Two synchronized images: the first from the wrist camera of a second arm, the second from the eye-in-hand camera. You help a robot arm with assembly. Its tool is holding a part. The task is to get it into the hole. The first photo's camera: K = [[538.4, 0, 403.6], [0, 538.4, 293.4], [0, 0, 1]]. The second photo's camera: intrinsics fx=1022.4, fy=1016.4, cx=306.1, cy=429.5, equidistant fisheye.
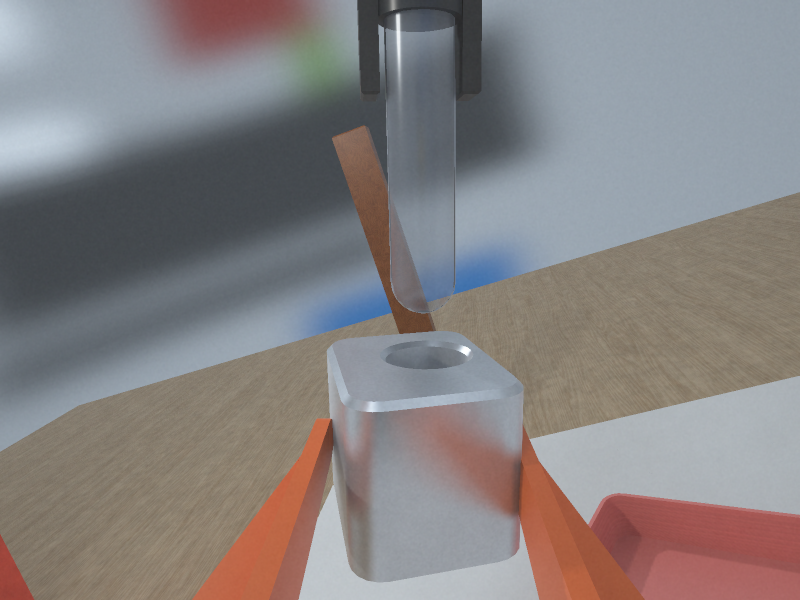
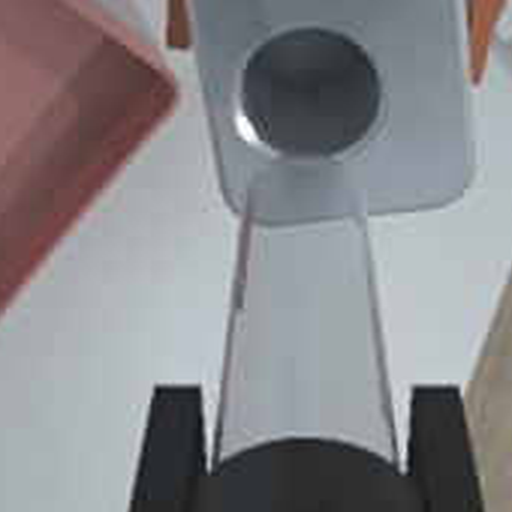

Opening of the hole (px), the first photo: (426, 353)
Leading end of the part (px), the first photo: (423, 311)
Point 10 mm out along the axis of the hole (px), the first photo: (426, 319)
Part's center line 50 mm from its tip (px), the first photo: (421, 139)
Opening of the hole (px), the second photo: (310, 96)
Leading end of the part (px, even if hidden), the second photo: (304, 189)
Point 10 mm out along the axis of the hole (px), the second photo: (310, 117)
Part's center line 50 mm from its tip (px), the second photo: (304, 356)
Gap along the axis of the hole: 9.0 mm
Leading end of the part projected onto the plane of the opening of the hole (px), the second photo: (304, 168)
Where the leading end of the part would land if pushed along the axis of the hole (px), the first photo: (424, 340)
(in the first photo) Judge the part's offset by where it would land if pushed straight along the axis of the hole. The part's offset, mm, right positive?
-0.7 mm
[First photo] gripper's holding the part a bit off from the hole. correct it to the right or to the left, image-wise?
to the right
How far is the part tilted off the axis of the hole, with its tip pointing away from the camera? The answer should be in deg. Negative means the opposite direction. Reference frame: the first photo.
0
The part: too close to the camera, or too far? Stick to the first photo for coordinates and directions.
Too far
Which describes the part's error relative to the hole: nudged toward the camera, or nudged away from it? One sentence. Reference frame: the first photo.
It's nudged away from the camera.
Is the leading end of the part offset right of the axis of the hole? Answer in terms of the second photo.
No
